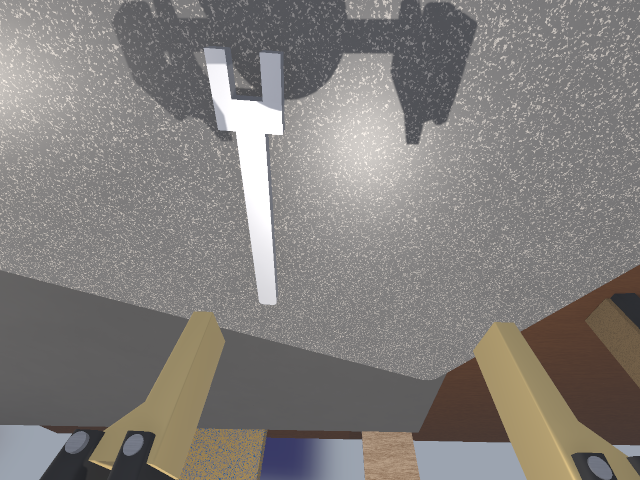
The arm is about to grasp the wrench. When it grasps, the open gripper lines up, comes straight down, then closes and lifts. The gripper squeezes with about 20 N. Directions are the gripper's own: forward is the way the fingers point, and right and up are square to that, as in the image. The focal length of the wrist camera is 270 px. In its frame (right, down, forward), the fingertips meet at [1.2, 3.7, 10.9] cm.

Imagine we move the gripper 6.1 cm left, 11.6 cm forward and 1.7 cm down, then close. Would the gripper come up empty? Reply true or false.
false

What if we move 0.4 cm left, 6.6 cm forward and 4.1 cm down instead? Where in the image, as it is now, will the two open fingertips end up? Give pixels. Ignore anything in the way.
[257, 275] and [412, 280]

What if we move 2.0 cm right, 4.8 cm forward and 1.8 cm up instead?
[281, 223] and [496, 229]
